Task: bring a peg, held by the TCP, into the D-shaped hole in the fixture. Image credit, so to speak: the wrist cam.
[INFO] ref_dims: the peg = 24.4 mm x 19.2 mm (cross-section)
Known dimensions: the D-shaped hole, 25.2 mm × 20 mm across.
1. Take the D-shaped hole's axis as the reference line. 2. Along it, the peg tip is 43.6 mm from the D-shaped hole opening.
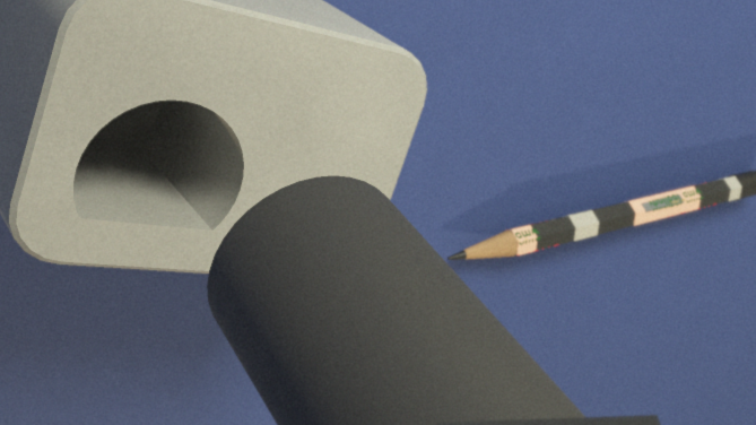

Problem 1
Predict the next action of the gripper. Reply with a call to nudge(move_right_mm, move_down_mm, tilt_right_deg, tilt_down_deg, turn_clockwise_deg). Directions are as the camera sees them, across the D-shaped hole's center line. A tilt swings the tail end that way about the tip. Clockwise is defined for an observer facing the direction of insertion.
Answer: nudge(-3.8, 6.5, 3, -6, 28)
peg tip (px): (309, 265)
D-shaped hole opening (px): (162, 179)
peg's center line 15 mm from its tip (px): (364, 340)
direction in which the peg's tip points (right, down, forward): [-0.56, -0.48, 0.68]
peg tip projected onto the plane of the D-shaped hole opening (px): (180, 134)
